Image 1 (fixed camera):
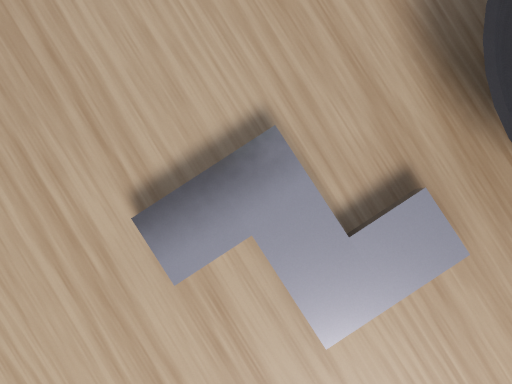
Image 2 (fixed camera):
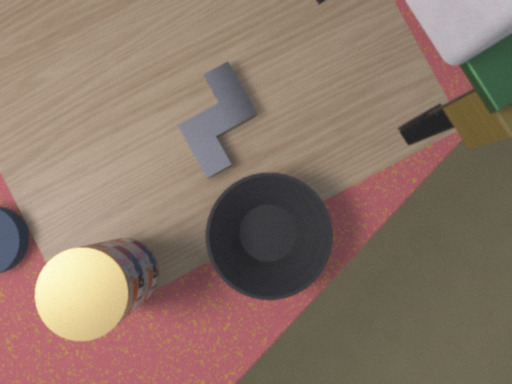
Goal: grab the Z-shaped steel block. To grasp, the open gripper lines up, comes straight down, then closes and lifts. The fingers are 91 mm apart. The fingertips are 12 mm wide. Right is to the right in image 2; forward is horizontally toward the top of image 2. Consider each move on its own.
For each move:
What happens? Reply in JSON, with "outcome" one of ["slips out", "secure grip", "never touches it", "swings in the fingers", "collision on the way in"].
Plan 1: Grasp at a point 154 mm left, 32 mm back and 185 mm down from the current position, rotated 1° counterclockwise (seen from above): {"outcome": "never touches it"}
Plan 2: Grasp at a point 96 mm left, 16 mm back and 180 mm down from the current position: {"outcome": "collision on the way in"}
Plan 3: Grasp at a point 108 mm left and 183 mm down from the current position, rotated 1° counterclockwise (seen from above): {"outcome": "secure grip"}
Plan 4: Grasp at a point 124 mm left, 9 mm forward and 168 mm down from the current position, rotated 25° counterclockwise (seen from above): {"outcome": "never touches it"}
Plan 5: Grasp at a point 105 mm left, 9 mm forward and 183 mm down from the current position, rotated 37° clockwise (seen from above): {"outcome": "collision on the way in"}
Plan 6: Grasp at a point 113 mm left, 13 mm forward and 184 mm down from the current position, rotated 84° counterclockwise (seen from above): {"outcome": "secure grip"}
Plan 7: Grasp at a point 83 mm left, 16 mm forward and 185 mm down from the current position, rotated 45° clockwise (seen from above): {"outcome": "collision on the way in"}
